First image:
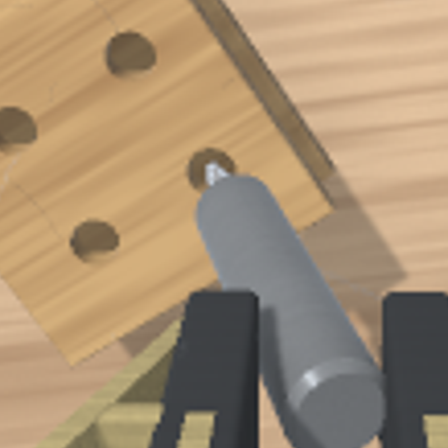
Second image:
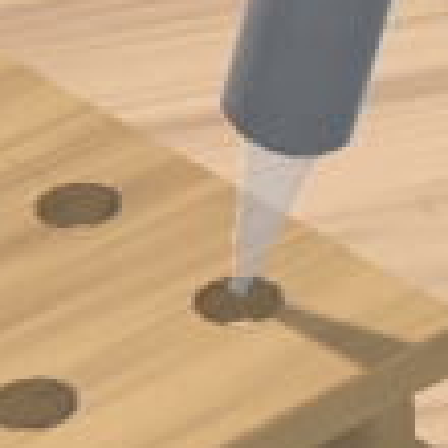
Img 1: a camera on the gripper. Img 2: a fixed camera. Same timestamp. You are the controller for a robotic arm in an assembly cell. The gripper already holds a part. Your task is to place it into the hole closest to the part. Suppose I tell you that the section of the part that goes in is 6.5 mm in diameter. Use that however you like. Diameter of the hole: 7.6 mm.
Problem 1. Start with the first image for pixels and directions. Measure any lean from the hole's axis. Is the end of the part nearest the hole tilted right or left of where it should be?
left

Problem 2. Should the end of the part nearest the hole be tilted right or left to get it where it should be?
right

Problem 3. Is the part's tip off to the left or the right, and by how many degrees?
The left, 16°

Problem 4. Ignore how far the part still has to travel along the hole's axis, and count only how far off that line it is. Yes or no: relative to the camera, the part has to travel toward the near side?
No

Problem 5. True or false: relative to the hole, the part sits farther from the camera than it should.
False

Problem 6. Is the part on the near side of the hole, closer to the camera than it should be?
Yes
